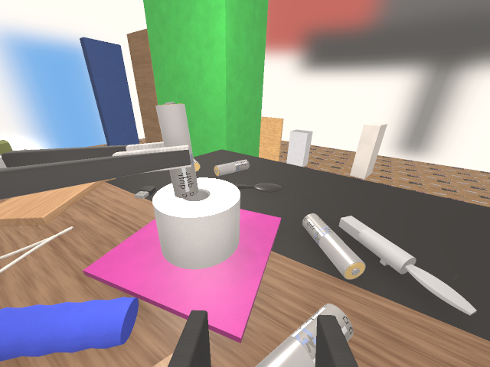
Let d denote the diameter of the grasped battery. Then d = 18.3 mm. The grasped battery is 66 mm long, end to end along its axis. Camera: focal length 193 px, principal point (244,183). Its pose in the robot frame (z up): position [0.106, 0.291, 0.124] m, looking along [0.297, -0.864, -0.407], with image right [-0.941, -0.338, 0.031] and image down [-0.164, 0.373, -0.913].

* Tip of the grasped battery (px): (186,193)
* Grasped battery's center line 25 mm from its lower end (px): (181,162)
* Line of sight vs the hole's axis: 63.1 degrees
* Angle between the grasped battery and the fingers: 90.0 degrees
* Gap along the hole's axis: 3 mm
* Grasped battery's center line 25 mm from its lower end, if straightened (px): (183,163)
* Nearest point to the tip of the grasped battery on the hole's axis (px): (196,191)
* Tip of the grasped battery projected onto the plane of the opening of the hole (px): (187,196)
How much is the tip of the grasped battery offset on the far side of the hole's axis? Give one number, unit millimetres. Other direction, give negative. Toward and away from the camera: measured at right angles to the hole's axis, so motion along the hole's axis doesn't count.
-2
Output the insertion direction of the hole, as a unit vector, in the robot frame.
[0.00, 0.00, -1.00]
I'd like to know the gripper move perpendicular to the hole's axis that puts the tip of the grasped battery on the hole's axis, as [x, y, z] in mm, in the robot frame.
[-4.8, -5.4, 0.0]
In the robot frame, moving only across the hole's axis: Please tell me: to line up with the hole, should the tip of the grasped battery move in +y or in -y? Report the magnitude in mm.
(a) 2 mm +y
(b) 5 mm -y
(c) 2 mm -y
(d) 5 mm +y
b
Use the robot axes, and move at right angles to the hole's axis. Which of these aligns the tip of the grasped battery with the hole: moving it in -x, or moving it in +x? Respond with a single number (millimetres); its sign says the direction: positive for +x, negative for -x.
-5
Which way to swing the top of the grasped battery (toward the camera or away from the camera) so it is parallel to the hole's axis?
Toward
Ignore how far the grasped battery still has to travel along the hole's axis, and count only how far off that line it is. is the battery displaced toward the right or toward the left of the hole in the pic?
toward the left
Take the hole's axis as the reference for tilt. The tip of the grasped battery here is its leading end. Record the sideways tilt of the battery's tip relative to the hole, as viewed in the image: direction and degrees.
Right, 4.3°
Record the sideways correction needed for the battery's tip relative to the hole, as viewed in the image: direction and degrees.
Left, 4.3°
